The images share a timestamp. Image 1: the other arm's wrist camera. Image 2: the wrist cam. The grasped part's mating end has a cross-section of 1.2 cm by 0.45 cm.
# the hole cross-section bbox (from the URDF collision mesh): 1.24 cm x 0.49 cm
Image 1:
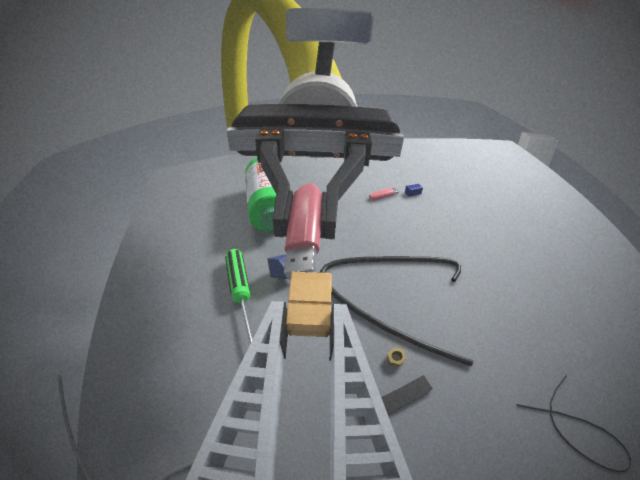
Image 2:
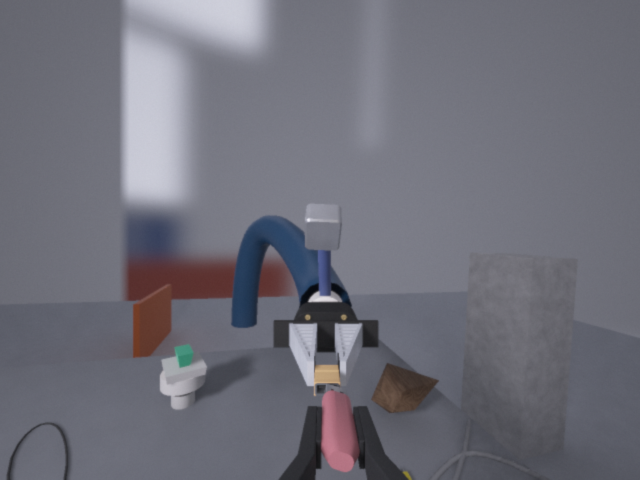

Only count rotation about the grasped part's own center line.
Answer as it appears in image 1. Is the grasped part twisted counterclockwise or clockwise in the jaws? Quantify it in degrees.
counterclockwise, 17°
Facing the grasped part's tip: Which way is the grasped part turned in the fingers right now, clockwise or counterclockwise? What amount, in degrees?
counterclockwise, 17°
